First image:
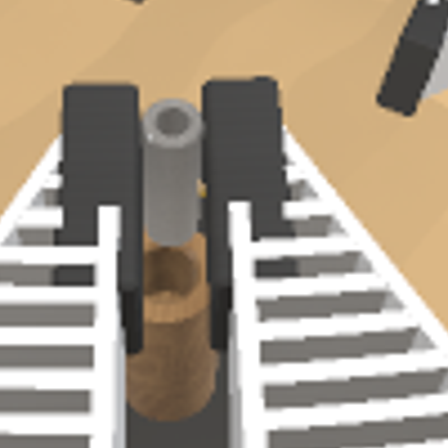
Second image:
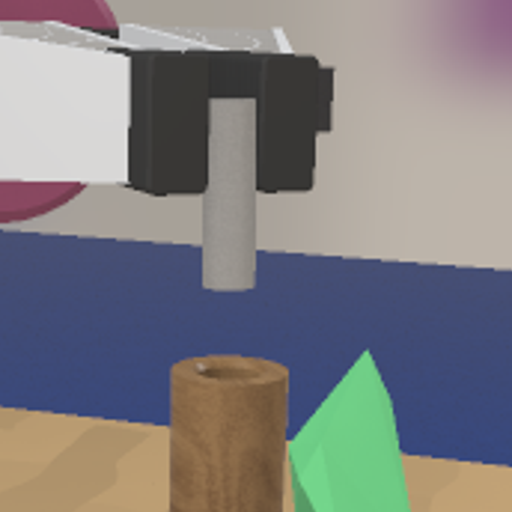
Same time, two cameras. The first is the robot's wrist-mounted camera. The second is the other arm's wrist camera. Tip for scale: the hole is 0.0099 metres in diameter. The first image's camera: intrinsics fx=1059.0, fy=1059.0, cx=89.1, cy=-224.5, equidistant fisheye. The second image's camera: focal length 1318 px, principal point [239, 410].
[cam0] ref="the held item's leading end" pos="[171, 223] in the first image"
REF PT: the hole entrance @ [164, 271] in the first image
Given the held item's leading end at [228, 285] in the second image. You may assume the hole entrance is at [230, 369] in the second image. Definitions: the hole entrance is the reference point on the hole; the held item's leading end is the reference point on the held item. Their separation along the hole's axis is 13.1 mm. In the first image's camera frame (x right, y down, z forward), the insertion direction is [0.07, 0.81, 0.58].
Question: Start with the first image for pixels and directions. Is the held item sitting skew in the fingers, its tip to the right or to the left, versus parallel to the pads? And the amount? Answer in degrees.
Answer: Left, 1°
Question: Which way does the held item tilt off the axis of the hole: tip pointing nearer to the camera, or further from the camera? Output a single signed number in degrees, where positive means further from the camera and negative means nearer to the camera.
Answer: 1
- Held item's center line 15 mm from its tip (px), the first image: [171, 170]
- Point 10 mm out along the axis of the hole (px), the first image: [163, 241]
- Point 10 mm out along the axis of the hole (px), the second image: [232, 304]
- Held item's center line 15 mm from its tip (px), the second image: [229, 182]
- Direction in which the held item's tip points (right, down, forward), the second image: [0.00, 0.96, 0.27]
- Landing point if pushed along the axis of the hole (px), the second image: [226, 372]
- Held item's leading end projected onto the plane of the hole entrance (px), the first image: [172, 265]
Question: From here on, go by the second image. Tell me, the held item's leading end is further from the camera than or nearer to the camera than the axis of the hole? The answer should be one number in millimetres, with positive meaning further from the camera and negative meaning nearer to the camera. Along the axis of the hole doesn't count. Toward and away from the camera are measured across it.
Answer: -2
